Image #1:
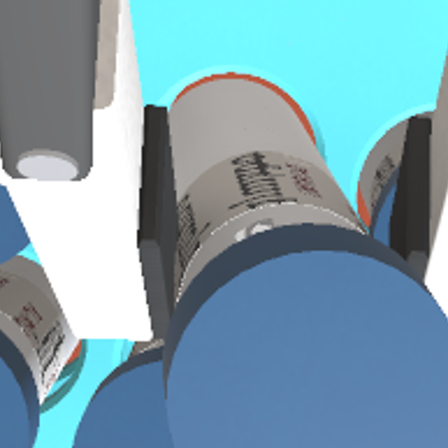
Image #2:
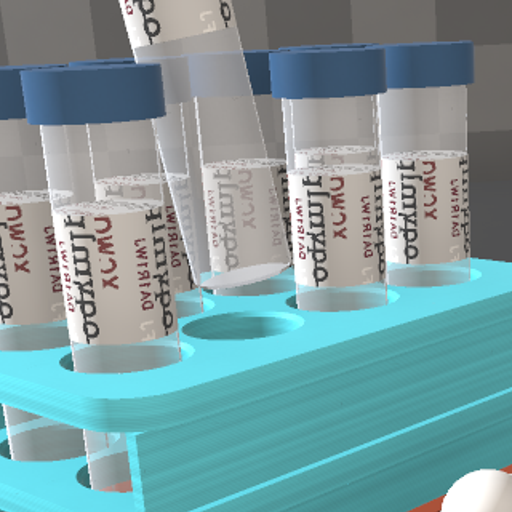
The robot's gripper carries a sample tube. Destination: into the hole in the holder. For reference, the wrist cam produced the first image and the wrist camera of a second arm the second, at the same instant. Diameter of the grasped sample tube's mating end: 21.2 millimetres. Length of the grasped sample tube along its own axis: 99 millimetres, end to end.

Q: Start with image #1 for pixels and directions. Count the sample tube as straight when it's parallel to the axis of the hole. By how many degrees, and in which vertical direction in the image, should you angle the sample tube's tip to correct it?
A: 6.6° down
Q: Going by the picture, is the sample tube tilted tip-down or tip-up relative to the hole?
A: tip-up
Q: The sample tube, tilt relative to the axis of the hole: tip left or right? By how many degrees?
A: 6.0° left
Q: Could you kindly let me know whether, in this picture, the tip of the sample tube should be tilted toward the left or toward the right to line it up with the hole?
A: The tip should be tilted toward the right.
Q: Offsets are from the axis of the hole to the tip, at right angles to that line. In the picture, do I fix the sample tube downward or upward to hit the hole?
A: Fix it downward in the picture.
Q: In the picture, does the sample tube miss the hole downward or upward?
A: It misses upward in the picture.
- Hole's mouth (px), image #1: (232, 161)
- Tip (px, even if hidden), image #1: (230, 156)
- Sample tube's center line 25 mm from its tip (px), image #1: (245, 198)
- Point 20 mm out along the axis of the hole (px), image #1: (228, 175)
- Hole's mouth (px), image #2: (243, 325)
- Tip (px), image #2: (244, 275)
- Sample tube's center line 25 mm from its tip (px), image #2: (214, 158)
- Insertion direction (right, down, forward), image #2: [0.04, 0.93, 0.36]
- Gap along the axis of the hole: 10.9 mm
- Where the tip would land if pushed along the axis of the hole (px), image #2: (248, 325)
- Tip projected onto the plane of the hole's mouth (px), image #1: (233, 150)
